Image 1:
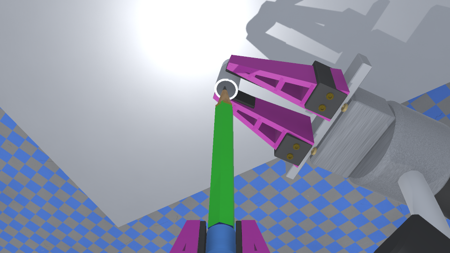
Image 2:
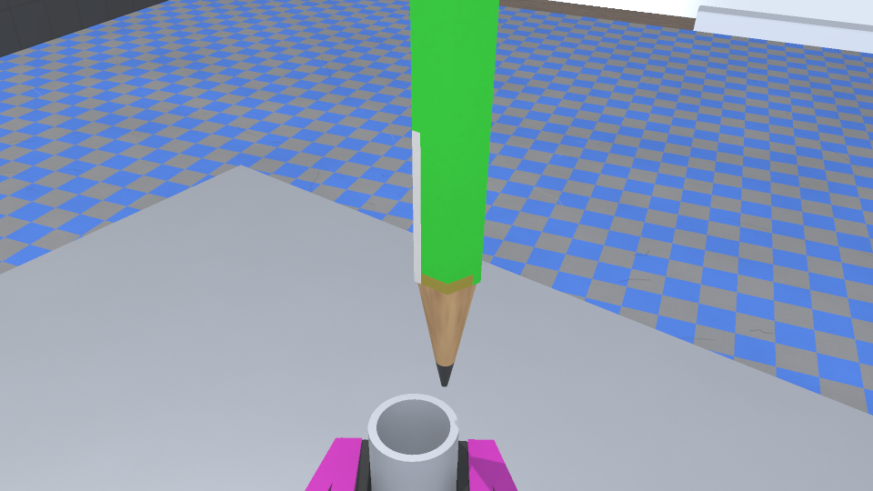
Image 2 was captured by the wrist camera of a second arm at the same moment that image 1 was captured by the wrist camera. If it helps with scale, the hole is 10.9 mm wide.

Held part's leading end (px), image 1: (224,86)
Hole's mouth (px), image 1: (226,89)
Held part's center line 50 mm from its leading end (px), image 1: (223,142)
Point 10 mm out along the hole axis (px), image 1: (223,97)
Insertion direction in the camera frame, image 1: [0.12, -0.52, 0.84]
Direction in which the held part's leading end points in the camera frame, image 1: [0.01, -0.56, 0.83]
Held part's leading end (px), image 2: (444,384)
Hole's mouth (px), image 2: (413,425)
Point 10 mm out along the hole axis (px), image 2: (412,375)
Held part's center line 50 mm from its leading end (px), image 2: (452,58)
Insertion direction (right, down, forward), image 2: [-0.01, 0.84, 0.54]
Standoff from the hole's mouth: 6.6 mm
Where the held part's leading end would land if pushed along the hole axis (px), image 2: (443,417)
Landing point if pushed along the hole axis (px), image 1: (226,81)
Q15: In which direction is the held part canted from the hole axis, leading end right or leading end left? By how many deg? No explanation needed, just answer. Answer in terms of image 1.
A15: Left, 7.0°
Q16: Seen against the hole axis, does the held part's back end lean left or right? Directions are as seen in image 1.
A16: Right
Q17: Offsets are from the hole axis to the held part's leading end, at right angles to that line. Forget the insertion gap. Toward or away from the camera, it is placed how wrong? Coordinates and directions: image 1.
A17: Too much toward the camera
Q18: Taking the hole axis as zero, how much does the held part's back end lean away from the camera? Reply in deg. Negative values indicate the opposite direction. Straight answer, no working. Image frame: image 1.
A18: 0.9
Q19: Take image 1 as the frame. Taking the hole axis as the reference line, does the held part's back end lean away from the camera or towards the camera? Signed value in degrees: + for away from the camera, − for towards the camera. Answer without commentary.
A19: 0.9
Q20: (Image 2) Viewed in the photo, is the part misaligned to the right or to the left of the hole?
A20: Right
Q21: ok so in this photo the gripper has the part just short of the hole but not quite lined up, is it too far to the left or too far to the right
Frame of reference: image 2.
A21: too far to the right
